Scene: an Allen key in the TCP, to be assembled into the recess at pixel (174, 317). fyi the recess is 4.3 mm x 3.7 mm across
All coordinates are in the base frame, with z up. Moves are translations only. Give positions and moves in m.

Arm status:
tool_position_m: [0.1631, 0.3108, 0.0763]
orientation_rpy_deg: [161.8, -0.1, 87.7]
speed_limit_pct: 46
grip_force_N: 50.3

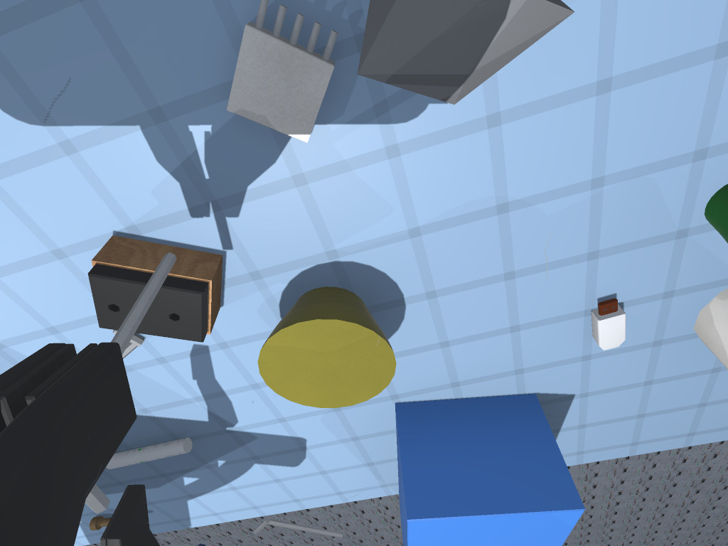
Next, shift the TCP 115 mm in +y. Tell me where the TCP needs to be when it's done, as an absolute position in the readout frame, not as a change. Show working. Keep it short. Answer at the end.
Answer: Now at [0.1631, 0.3108, 0.0763]
Move by [0.0000, 0.1150, 0.0000]
x: 0.1631 + 0.0000 = 0.1631
y: 0.3108 + 0.1150 = 0.4258
z: 0.0763 + 0.0000 = 0.0763
So: [0.1631, 0.4258, 0.0763]

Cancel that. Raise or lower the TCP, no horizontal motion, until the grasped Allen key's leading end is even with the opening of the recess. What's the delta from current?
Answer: [0.0000, 0.0000, -0.0002]
